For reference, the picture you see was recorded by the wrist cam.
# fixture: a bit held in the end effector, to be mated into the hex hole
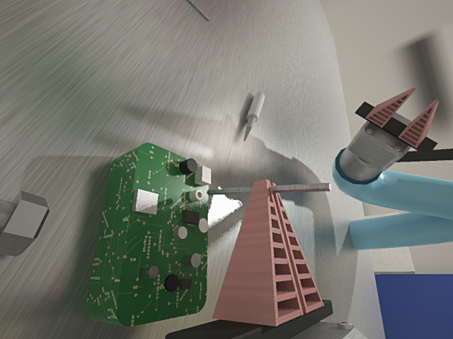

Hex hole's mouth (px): (199, 194)
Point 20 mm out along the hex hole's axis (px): (228, 187)
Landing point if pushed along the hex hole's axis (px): (199, 194)

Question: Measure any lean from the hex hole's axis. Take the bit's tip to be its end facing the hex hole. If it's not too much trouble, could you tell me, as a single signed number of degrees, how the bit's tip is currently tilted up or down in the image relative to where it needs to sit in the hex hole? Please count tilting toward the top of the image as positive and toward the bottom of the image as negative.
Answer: +8°

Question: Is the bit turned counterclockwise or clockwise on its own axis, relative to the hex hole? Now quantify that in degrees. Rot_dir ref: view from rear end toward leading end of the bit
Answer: Unclear from this view: probably between 43° clockwise and 16° counterclockwise. I'd look again from closer, or from another side.

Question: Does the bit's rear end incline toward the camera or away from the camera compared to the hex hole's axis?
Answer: Toward

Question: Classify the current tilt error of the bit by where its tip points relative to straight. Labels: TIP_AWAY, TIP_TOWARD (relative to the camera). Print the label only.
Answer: TIP_AWAY
